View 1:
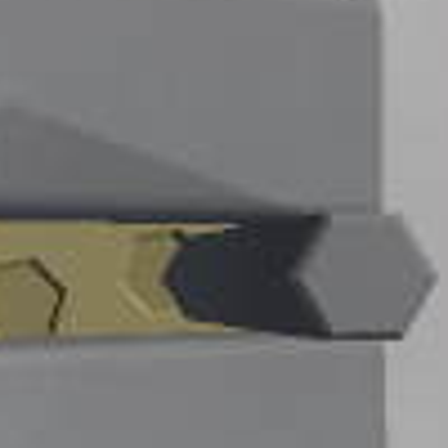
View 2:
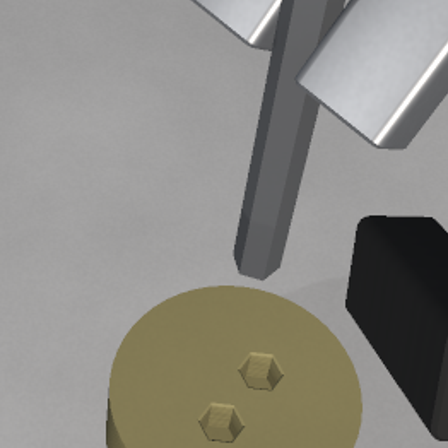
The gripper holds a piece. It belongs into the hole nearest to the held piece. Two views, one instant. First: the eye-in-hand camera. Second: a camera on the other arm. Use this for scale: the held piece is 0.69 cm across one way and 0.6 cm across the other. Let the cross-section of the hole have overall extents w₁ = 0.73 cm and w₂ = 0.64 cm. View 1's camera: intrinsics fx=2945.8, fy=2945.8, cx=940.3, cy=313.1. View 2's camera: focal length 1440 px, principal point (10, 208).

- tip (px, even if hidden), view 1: (209, 278)
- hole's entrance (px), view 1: (165, 272)
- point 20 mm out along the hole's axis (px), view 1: (183, 270)
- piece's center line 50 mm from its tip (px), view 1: (291, 277)
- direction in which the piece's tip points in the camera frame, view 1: [-0.33, -0.01, 0.95]
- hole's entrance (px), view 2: (221, 422)
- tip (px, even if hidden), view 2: (256, 262)
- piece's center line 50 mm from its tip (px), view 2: (306, 28)
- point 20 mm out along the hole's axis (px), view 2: (234, 367)
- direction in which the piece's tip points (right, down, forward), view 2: [0.03, 0.56, 0.83]
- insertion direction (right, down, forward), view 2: [0.02, 0.56, 0.83]
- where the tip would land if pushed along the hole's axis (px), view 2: (221, 417)
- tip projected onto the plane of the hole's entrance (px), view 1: (158, 280)
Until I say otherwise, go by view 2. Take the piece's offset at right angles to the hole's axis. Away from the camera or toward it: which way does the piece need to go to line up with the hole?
toward
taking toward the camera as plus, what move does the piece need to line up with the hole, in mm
+0.9 mm
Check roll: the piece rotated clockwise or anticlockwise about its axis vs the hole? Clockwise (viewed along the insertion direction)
clockwise
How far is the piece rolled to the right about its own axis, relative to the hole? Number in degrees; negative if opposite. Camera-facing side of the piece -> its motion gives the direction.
-12
